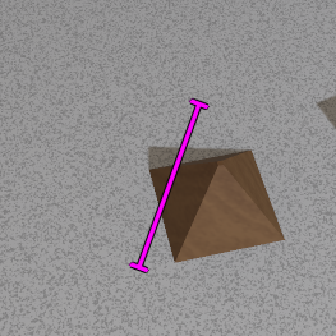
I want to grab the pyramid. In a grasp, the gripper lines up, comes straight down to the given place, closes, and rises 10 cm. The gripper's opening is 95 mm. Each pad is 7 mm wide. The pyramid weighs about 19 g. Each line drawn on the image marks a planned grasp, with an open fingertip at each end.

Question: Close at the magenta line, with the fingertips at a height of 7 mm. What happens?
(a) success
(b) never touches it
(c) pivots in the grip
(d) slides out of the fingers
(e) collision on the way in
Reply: d
